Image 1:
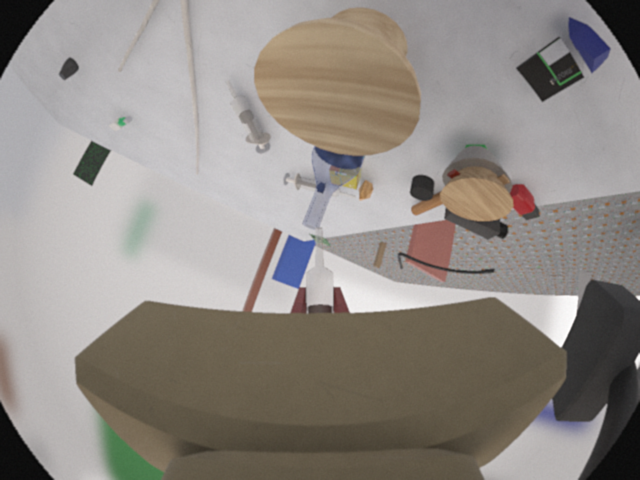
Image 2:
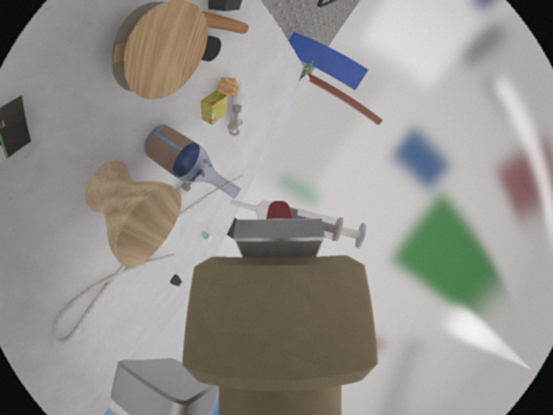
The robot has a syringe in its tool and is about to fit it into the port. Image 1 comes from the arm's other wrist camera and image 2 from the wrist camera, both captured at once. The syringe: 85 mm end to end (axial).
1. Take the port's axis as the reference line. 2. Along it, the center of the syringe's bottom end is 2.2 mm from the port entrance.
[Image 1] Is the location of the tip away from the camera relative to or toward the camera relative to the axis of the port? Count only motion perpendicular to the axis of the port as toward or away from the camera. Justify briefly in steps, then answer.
Image 1: tip at x=319, y=227, port at x=310, y=226
Image 2: tip at x=231, y=201, port at x=237, y=193
Let g be the gap along the axis, d the offset away from image 1's camera, and s the offset to the right in image 1
s ≈ 4.4 mm
In image 1 it looks -0.9 mm out along the axis: 0.97 g + 0.26 d - 0.01 s = -0.9
In image 2 it looks 6.8 mm across the axis (down is positive): -0.8 d - 0.61 s = 6.8
Solving: g = 2.3 mm, d = -11.9 mm
Answer: Toward

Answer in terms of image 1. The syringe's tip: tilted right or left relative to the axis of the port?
Left

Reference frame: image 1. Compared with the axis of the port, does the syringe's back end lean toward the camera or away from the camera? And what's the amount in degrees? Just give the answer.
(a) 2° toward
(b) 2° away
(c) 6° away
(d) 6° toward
c

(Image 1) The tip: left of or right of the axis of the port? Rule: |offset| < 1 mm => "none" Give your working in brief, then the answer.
Tip at x=319, y=227, port at x=310, y=226
Gap along the axis ≈ 2.2 mm
Pushed straight in, it lands at x=320, y=223
Its miss has a component of 8.7 px right
Scale that way ≈ 1.99 px/mm
Offset = 8.7 / 1.99 = 4.4 mm
Answer: Right
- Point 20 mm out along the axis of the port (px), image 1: x=296, y=262
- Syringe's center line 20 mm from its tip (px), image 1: x=319, y=270
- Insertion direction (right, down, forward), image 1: [0.34, -0.92, 0.22]
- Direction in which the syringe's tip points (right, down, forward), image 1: [-0.01, -1.00, 0.10]
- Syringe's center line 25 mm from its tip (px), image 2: x=266, y=211
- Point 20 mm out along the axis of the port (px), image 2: x=260, y=208
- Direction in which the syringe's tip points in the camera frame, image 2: [-0.95, -0.24, 0.21]
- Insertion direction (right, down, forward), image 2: [-0.84, -0.54, 0.00]
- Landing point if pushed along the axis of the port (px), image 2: x=228, y=200
